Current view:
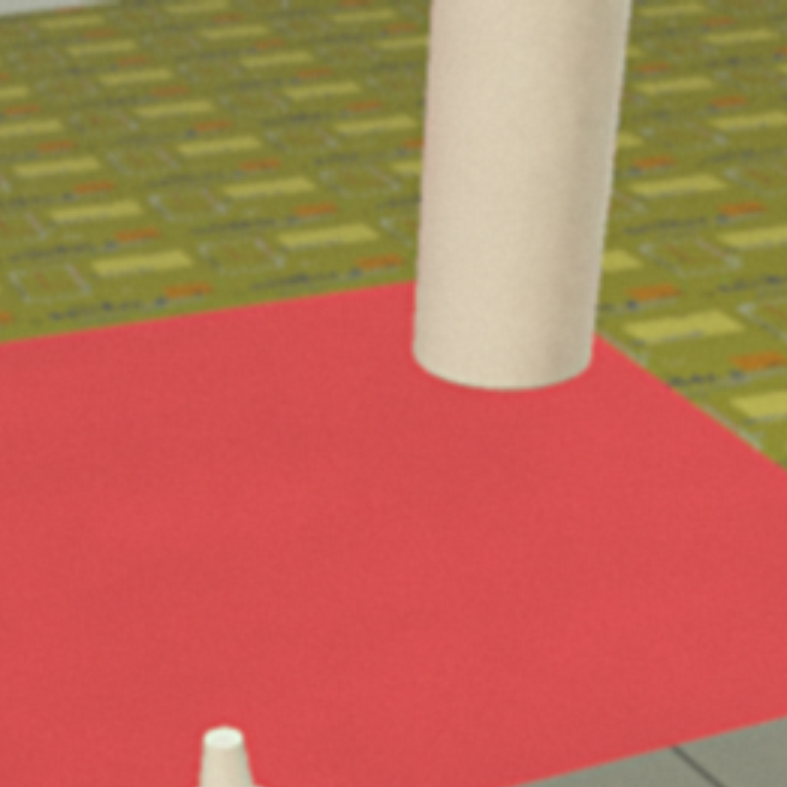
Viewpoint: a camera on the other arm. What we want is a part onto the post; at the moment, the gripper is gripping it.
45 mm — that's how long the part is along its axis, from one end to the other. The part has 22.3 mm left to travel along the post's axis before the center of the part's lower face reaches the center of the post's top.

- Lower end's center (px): (501, 356)
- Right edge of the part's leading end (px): (589, 357)
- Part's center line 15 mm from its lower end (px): (516, 169)
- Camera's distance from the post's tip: 15.8 cm
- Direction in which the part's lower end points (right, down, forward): [0.01, 0.80, 0.60]
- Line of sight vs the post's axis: 60°
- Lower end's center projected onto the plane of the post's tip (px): (493, 604)
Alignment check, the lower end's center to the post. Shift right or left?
Left
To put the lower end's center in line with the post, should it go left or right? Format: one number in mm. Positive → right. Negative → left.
-22.6
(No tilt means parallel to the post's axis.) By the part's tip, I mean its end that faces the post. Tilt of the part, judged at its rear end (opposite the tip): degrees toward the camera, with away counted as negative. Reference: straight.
2°
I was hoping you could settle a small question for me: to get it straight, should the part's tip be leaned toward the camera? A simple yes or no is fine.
Yes
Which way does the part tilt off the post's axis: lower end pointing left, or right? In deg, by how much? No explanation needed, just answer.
Left, 3°
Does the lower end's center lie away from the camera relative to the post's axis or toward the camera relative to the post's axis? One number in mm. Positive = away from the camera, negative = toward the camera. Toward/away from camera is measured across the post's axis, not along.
22.4
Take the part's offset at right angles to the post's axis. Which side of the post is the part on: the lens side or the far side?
the far side
